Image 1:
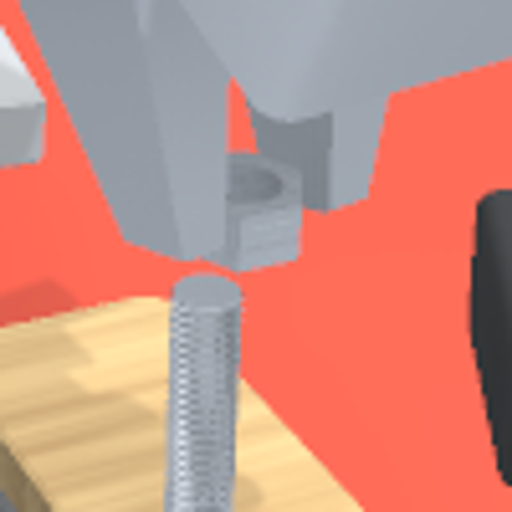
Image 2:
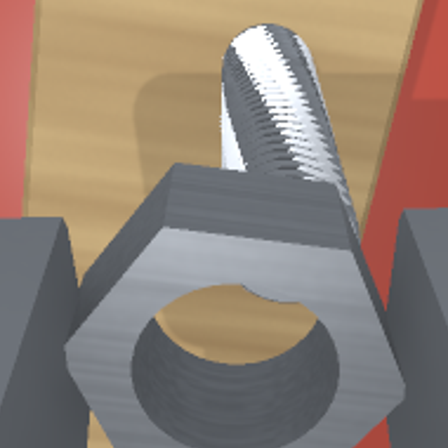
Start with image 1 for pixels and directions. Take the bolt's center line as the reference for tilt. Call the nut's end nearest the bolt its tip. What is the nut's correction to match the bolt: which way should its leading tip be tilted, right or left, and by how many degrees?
Right, 2 degrees

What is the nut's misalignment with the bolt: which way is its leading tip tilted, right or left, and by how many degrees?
Left, 2 degrees

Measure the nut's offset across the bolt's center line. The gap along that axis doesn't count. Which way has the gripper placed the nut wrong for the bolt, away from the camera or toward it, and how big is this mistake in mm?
Away from the camera, 1.4 mm.

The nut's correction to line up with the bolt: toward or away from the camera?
Toward

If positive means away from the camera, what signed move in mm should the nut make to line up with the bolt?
-1.4 mm

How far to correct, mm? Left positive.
4.0 mm
